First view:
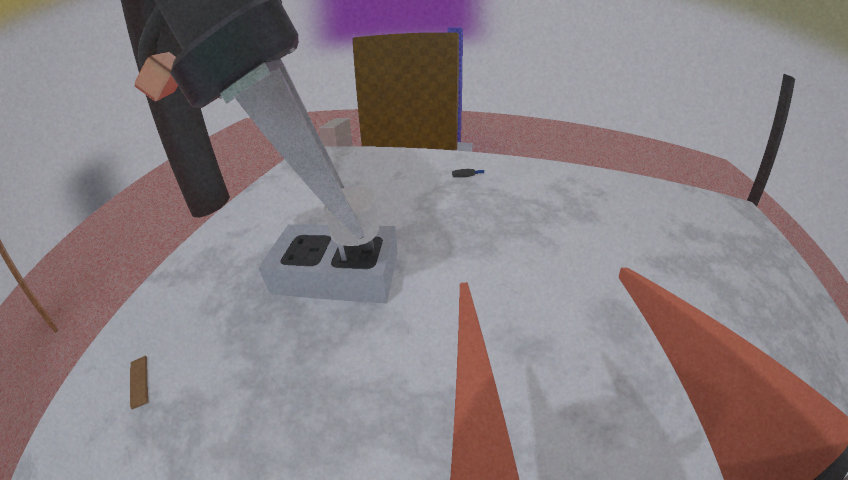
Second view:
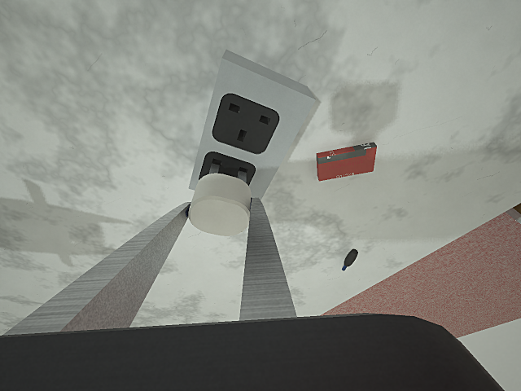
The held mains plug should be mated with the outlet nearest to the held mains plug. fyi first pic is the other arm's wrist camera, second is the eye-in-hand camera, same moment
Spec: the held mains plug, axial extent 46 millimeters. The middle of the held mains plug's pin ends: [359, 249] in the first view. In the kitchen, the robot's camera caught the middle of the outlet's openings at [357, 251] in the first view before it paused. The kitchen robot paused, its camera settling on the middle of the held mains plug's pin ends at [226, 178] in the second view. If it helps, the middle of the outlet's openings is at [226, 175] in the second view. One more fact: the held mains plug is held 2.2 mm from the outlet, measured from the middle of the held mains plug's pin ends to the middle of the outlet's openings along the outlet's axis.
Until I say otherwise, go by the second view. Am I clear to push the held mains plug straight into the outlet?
No. Twist the held mains plug 3 degrees clockwise, as seen from its back end. Shift the held mains plug 2 mm to the near side. Then slide it straight in.
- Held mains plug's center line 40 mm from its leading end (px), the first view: [351, 205]
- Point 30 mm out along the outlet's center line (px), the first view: [351, 219]
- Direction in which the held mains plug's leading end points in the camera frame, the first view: [0.03, 0.80, 0.60]
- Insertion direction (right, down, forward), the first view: [0.02, 0.81, 0.59]
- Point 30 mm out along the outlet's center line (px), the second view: [223, 199]
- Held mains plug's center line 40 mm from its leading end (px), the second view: [220, 212]
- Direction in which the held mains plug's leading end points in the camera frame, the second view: [-0.02, -0.65, 0.76]
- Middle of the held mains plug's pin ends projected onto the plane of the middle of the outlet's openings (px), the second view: [226, 177]
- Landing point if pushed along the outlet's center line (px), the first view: [359, 251]
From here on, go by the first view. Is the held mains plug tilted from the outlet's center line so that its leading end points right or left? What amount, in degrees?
Right, 1 degree
